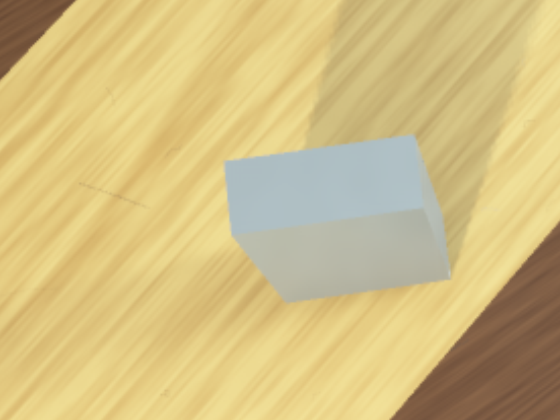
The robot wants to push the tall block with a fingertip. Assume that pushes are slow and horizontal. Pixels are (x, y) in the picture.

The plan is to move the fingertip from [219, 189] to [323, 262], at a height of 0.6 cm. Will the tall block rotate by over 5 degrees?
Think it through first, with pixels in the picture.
In the picture, it goes mostly right.
The center of mass is at [345, 224]. Projected to the push's height, it's at [363, 255].
The push's line passes below the center of mass.
Pushing right, below the center of mass, turns it counterclockwise.
Answer: Yes.
